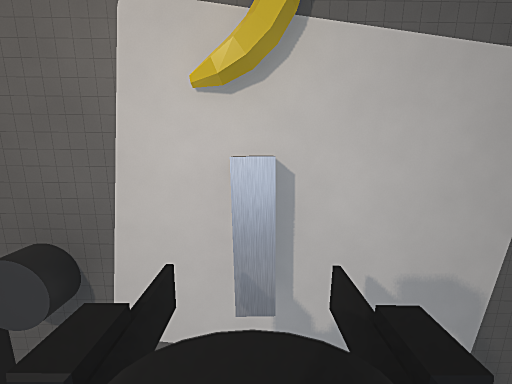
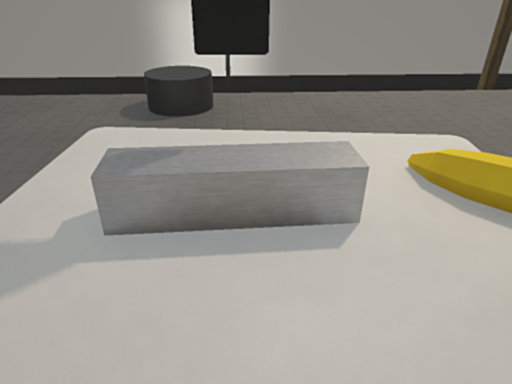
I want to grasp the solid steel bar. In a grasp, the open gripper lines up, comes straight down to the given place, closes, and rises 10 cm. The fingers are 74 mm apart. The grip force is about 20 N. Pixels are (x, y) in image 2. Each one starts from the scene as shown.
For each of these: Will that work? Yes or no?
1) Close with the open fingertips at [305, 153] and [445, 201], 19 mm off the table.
No
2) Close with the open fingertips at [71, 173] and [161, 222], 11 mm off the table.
No
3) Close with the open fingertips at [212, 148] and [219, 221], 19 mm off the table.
Yes
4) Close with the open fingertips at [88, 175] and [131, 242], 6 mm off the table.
No
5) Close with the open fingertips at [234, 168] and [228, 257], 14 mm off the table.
Yes
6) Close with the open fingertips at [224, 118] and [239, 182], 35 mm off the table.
No
